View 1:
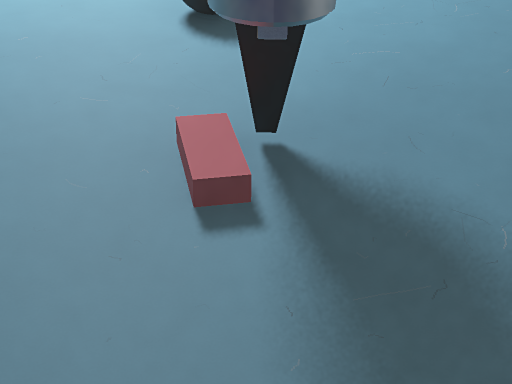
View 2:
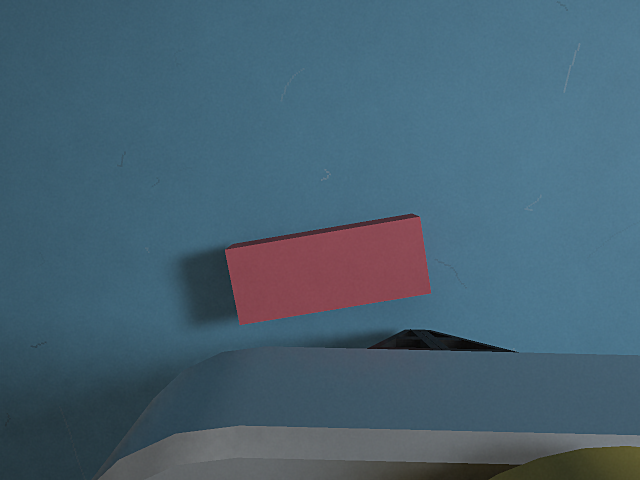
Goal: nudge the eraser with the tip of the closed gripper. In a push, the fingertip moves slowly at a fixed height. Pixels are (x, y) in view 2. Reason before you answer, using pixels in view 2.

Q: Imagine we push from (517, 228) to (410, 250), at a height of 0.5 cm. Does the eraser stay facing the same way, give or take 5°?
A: Center of mass: (328, 267)
The line of the push goes through the center of mass.
That leaves almost no lever to turn it.
Answer: Yes.
